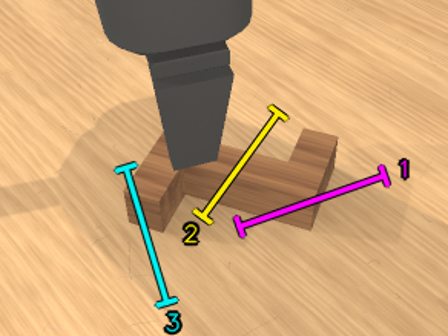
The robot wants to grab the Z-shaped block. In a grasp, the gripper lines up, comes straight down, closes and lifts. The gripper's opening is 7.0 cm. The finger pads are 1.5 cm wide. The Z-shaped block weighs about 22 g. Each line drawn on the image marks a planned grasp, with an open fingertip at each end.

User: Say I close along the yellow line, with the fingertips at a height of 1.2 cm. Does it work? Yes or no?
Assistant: Yes
